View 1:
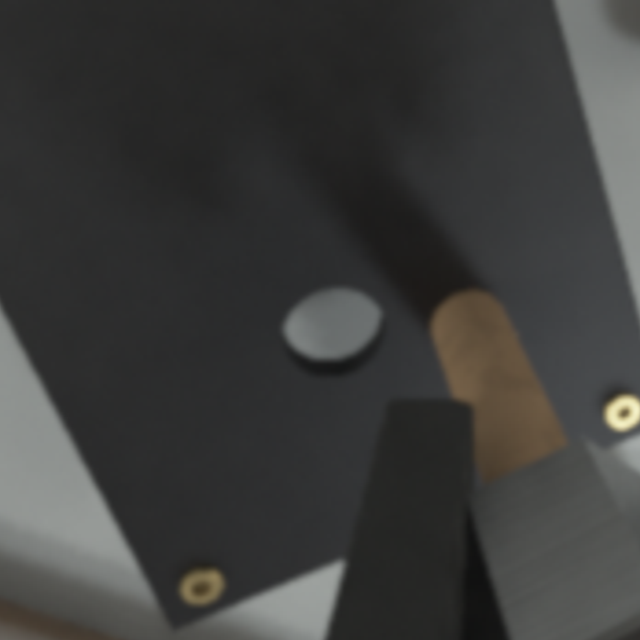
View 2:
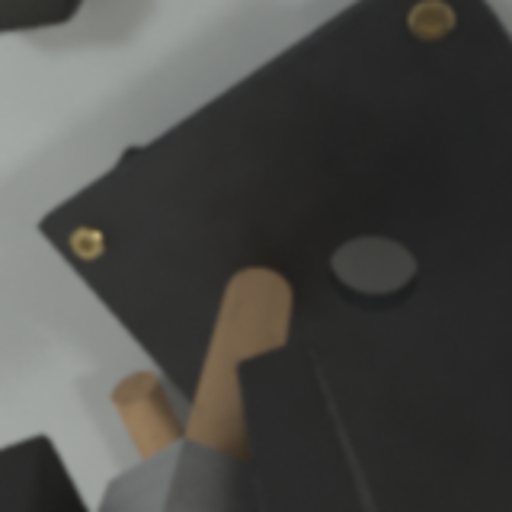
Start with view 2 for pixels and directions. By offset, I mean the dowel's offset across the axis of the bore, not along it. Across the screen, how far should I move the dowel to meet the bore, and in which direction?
13.9 mm to the right

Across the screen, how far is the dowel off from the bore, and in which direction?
13.9 mm to the left

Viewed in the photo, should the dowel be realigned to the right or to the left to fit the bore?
Right

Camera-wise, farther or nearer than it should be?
Farther

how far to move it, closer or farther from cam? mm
closer, 5.8 mm
